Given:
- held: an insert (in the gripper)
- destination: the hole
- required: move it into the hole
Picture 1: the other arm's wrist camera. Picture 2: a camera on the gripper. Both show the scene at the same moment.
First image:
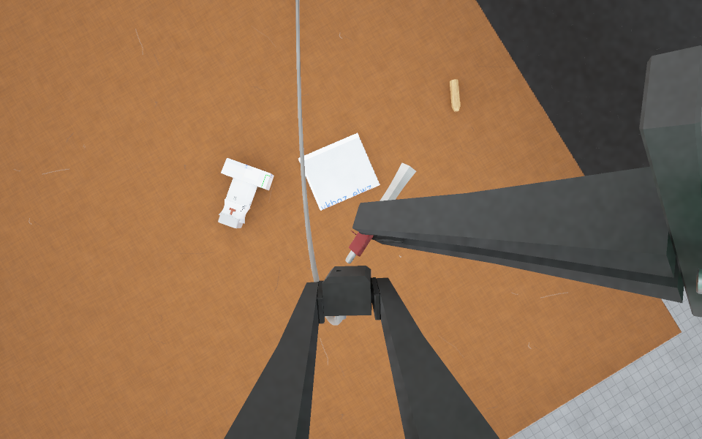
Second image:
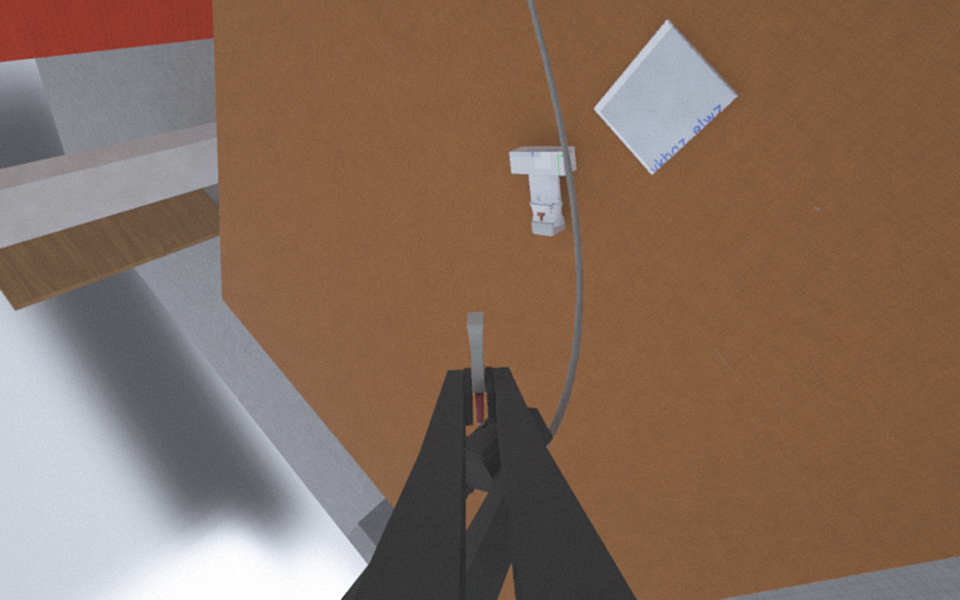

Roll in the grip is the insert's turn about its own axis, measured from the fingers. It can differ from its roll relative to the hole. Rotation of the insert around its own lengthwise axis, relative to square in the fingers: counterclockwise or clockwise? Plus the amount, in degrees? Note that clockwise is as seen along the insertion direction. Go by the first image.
Hard to tell from this view: somewhere between 18° clockwise and 13° counterclockwise. I'd look again from closer, or from another side.
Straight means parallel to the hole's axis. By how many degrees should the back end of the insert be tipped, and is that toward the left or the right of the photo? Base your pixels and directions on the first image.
35°, toward the left.
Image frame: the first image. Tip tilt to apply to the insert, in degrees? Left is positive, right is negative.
-35°
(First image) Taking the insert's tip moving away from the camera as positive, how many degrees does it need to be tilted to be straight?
-4°
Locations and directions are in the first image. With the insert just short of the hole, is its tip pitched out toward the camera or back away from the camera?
Back away from the camera
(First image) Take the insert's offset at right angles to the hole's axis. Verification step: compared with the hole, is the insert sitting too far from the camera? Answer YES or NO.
NO
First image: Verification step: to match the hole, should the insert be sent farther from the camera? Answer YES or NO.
YES
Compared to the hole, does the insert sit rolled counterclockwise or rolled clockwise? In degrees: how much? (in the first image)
Unclear from this view: somewhere between 24° counterclockwise and 55° counterclockwise. I'd look again from closer, or from another side.
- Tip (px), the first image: [347, 262]
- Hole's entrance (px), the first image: [338, 270]
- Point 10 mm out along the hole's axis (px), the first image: [338, 248]
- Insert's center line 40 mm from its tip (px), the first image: [396, 186]
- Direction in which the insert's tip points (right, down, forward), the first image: [-0.54, 0.84, 0.07]
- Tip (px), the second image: [481, 422]
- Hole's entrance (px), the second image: [485, 425]
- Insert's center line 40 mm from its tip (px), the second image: [476, 342]
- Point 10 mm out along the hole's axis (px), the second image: [472, 403]
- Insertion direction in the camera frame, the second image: [0.46, 0.86, 0.22]
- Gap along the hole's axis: 4.3 mm
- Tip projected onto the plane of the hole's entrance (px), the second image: [486, 432]
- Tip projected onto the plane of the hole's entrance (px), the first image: [347, 271]
